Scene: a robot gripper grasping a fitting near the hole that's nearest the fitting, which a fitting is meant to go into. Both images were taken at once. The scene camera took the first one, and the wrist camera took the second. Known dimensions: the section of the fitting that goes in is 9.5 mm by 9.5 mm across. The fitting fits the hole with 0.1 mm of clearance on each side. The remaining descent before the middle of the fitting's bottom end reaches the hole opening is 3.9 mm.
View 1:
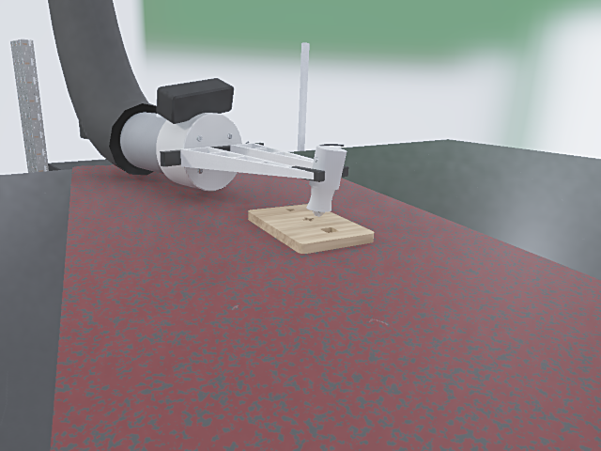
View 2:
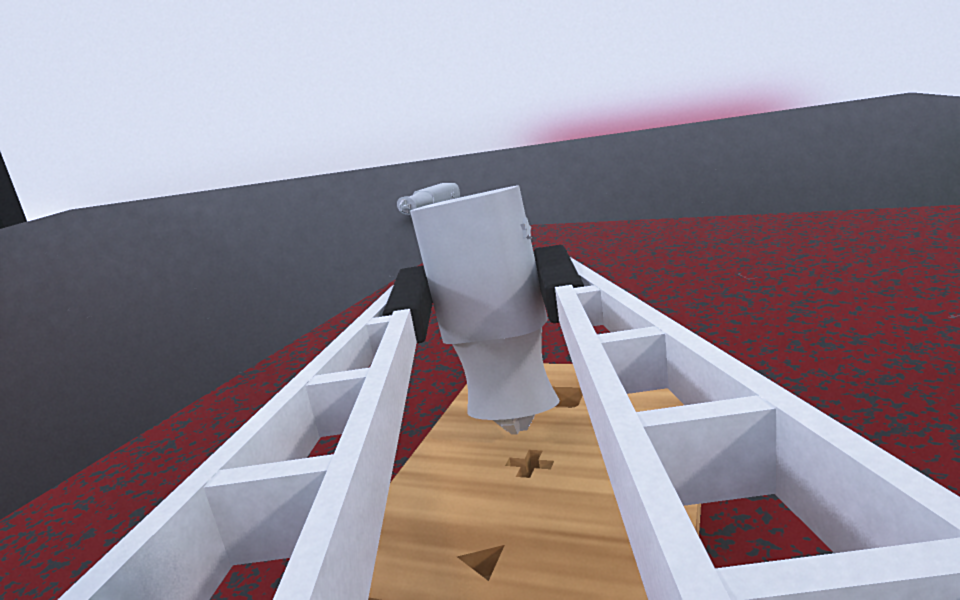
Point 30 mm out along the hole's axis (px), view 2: (509, 328)
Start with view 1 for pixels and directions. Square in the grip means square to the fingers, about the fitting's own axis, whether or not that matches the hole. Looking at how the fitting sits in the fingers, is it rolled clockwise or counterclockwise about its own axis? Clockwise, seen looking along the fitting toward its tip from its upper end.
Clockwise
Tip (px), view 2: (517, 429)
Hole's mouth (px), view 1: (308, 219)
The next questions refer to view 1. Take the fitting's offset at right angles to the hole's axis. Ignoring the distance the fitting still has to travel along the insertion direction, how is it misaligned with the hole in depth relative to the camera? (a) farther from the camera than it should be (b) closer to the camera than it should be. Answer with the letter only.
b
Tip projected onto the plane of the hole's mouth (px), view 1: (317, 221)
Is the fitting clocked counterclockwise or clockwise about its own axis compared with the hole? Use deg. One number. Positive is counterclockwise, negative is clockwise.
0.4
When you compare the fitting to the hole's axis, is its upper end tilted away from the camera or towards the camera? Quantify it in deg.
0.8° towards
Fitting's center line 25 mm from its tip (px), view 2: (492, 318)
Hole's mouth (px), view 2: (529, 463)
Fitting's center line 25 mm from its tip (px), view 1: (324, 183)
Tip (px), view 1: (317, 215)
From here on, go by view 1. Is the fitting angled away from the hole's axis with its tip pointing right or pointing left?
Left
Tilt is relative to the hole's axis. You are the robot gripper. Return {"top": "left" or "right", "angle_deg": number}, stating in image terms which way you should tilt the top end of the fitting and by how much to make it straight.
{"top": "left", "angle_deg": 8.2}
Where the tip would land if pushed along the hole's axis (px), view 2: (520, 445)
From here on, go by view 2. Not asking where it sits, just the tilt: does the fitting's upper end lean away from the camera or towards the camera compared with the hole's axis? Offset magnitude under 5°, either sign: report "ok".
Away
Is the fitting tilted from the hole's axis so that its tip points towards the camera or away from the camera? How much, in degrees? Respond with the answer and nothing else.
7.0° towards
